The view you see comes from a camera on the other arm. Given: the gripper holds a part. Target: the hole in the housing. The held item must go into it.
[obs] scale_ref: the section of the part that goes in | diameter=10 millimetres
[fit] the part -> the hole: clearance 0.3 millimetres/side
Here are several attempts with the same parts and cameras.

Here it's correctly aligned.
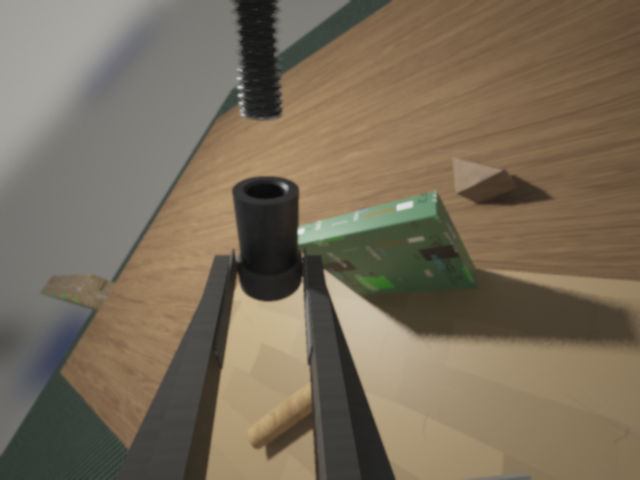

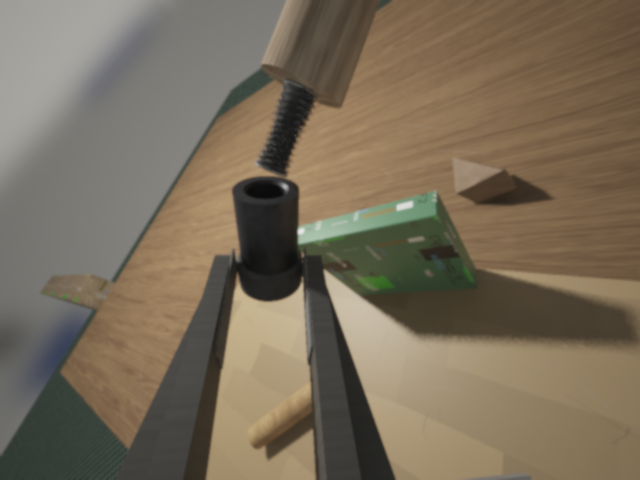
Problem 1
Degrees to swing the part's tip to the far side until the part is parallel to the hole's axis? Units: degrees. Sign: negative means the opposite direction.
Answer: 15

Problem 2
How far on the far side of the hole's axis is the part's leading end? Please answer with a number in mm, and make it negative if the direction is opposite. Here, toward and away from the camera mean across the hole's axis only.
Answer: 3.5

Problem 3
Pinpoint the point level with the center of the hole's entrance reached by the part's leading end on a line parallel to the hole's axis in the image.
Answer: [271, 183]

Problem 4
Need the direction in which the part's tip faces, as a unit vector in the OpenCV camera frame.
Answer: [-0.40, 0.88, 0.27]

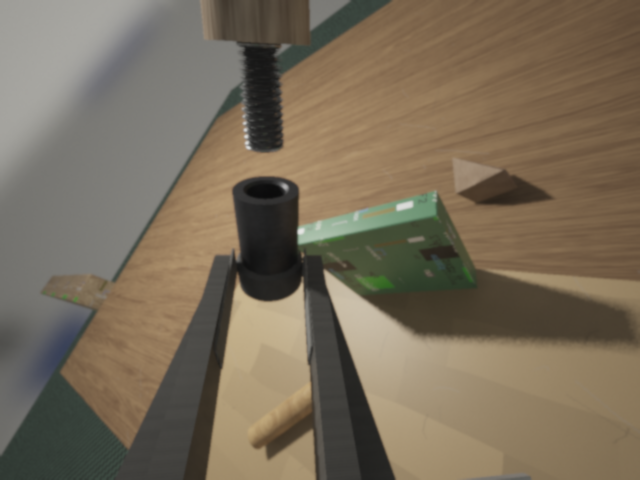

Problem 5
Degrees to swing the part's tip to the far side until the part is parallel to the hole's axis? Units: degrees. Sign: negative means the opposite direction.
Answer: 1

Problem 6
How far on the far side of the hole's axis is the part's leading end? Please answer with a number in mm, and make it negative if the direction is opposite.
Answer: 3.2

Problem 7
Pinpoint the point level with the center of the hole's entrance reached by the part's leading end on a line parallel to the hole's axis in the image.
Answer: [267, 183]

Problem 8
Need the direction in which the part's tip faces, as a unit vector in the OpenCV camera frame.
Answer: [-0.05, 0.82, 0.57]

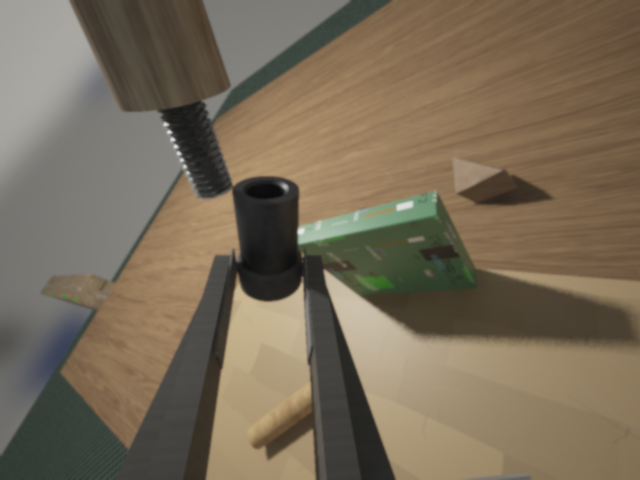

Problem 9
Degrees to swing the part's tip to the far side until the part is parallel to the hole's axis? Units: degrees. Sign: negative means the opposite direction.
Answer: -2

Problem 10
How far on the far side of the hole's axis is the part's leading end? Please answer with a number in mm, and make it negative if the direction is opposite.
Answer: -0.7

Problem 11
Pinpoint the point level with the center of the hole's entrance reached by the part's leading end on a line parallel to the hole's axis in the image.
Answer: [215, 193]

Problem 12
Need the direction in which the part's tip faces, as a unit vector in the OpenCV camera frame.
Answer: [0.11, 0.76, 0.64]

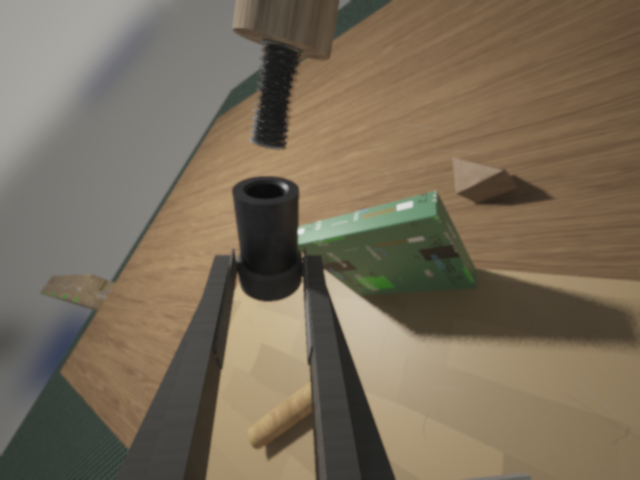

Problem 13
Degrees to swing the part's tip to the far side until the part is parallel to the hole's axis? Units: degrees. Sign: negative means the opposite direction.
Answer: 7

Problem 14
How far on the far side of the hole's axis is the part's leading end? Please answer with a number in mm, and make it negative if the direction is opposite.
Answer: 4.0

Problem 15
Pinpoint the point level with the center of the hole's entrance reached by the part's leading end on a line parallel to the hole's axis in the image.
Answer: [269, 182]

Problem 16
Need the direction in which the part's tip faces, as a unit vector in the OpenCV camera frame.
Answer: [-0.23, 0.87, 0.43]

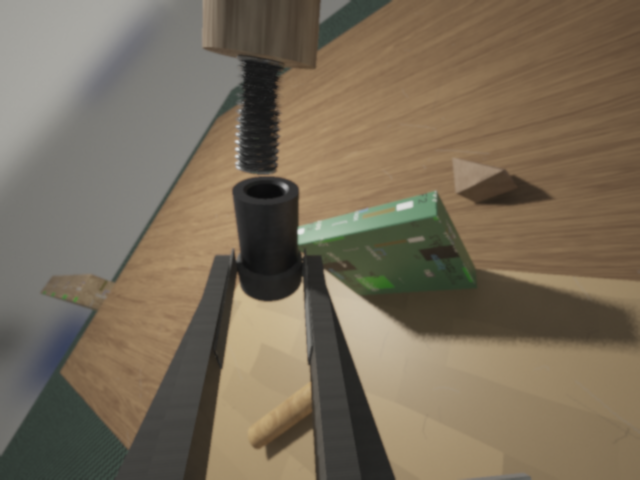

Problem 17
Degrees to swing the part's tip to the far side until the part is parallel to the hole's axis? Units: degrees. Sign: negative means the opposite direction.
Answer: 7

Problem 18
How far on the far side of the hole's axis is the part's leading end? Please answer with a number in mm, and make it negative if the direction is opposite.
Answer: -5.9

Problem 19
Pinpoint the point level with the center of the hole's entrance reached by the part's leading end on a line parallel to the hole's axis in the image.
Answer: [259, 199]

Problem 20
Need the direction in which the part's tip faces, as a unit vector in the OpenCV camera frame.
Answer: [-0.14, 0.88, 0.46]

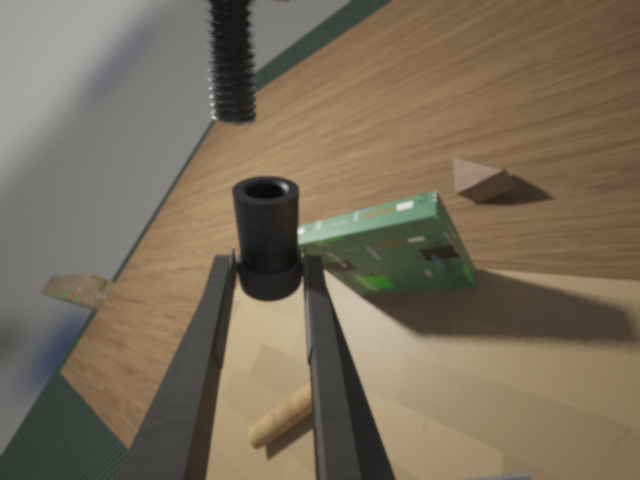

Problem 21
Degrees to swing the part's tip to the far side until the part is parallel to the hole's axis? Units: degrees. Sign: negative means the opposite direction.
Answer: -2

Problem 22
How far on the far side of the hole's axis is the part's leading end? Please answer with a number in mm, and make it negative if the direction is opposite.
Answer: -0.8

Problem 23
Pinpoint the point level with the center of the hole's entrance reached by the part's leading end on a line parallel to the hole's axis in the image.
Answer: [242, 191]

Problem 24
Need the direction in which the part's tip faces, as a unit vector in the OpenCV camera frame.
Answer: [-0.13, 0.79, 0.60]

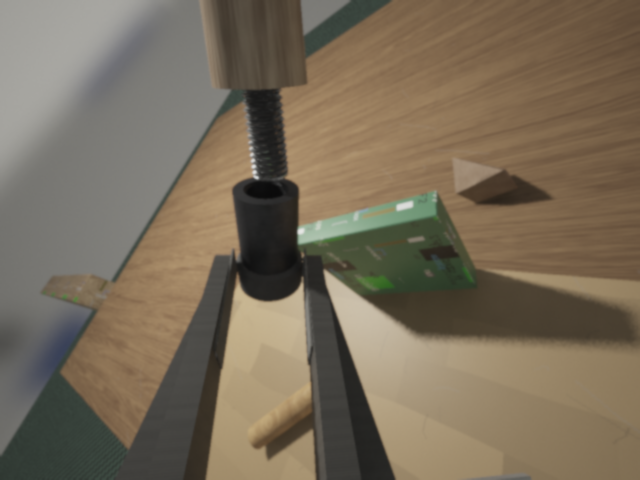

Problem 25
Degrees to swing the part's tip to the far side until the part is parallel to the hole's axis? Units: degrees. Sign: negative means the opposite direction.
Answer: 2

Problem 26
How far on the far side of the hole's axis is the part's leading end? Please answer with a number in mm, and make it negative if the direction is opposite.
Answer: 4.1

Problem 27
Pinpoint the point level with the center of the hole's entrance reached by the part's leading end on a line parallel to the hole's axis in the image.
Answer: [271, 182]

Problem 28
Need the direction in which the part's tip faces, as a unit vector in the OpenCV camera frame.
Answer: [0.02, 0.83, 0.56]
